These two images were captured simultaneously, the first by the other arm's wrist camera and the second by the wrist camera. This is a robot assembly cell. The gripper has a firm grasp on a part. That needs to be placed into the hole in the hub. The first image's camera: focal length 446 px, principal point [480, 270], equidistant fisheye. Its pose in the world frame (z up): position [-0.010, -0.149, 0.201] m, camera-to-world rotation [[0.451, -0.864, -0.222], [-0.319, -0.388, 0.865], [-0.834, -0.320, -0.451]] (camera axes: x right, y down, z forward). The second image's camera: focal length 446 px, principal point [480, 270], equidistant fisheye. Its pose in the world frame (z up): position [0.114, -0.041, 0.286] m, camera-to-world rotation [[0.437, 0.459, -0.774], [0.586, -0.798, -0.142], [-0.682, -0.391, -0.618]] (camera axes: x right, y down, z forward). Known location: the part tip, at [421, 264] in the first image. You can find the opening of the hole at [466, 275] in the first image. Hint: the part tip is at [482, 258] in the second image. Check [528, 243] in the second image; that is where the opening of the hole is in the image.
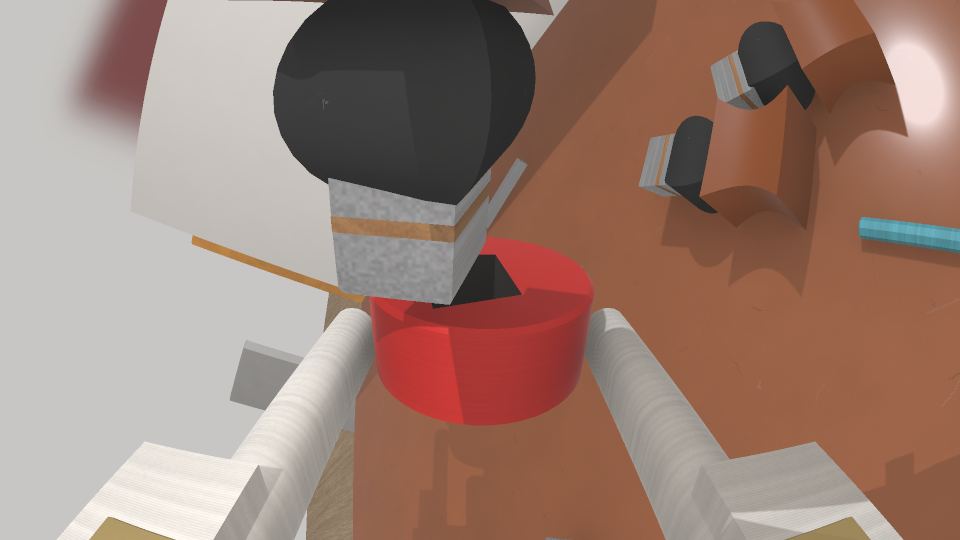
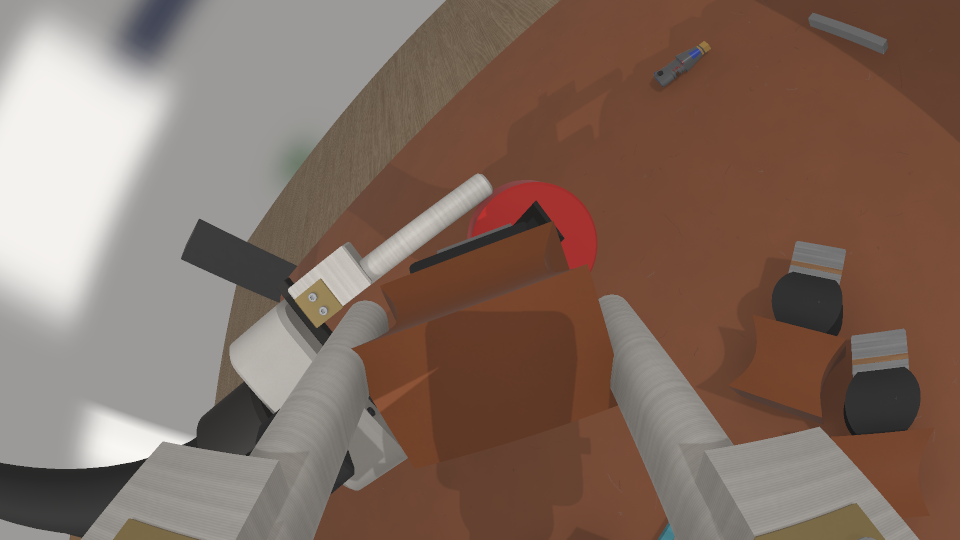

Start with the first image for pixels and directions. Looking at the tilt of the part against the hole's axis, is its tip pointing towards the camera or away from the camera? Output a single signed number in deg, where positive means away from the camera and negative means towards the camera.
6
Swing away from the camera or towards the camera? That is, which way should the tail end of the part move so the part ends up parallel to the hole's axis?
Away
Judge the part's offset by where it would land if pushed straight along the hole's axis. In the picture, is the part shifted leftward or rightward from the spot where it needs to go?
It's shifted leftward.
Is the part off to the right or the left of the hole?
It's off to the left.
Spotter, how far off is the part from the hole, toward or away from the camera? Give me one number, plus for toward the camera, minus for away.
+19.7 mm
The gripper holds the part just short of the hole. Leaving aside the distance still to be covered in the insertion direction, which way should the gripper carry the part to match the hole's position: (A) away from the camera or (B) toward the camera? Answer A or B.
A
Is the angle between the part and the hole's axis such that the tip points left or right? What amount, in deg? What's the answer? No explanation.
1° left
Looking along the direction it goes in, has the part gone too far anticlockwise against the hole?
No
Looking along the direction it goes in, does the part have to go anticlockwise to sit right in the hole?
Yes
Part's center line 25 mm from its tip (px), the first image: [422, 149]
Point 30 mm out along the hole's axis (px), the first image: [469, 161]
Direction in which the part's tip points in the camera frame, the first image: [-0.06, 0.87, 0.50]
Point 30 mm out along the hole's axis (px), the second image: [543, 257]
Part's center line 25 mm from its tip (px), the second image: [484, 278]
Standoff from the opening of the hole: 11.3 mm
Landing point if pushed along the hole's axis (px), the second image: [480, 253]
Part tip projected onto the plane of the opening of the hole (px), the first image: [423, 311]
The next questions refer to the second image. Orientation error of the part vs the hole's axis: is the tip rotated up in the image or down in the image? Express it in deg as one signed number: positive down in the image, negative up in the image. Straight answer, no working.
-5
